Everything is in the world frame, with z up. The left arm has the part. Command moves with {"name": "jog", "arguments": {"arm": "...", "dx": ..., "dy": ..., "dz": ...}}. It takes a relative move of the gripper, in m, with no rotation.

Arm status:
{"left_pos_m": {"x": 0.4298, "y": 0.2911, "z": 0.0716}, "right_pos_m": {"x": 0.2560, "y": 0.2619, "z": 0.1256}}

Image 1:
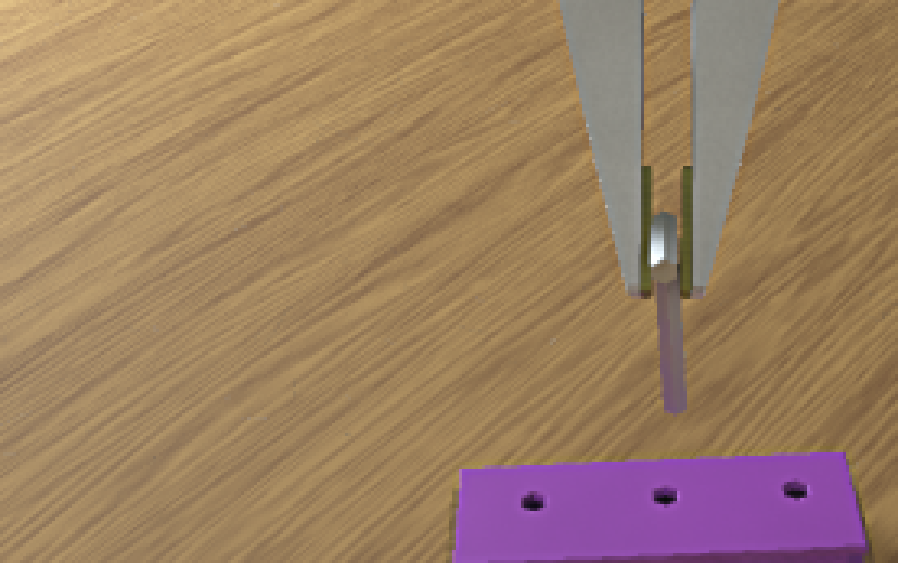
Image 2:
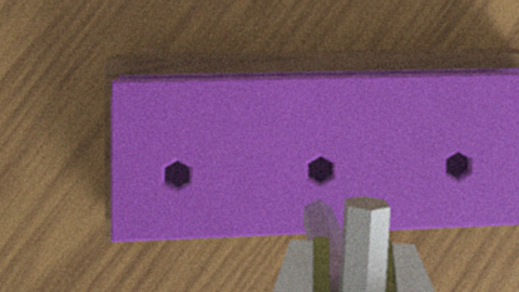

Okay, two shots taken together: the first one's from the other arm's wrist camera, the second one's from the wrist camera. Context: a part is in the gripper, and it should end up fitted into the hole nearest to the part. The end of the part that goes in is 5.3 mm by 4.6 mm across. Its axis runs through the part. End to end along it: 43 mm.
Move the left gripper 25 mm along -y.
{"name": "jog", "arguments": {"arm": "left", "dx": 0.0000, "dy": -0.0250, "dz": 0.0000}}
